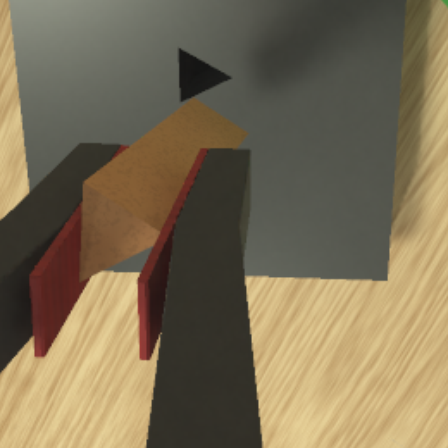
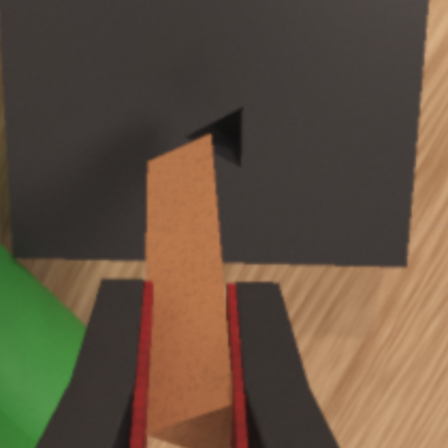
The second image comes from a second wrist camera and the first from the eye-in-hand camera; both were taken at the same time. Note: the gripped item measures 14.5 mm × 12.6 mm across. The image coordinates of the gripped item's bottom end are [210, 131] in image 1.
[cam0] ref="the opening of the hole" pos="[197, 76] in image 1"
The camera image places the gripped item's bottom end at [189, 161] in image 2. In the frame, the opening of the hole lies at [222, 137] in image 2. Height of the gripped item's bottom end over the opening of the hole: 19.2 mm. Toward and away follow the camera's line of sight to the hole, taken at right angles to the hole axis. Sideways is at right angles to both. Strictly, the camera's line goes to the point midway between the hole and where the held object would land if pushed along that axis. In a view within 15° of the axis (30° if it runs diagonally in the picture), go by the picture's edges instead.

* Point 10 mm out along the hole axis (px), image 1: [186, 96]
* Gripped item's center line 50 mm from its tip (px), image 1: [126, 217]
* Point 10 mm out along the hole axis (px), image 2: [224, 157]
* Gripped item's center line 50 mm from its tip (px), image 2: [200, 393]
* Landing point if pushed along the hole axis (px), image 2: [189, 123]
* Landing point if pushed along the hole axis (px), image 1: [228, 89]

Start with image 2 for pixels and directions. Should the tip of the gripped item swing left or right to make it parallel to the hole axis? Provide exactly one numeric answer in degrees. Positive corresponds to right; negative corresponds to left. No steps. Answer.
1.4

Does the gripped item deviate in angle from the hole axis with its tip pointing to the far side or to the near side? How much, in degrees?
Near side, 16.3°

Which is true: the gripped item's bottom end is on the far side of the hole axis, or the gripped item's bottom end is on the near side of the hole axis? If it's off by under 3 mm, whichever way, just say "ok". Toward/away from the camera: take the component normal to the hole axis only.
Near side

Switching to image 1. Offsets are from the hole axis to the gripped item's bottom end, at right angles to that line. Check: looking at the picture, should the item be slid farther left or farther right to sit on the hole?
Farther left

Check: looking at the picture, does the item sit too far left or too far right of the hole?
Too far right

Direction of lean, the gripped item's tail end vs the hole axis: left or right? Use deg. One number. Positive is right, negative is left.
-8.3
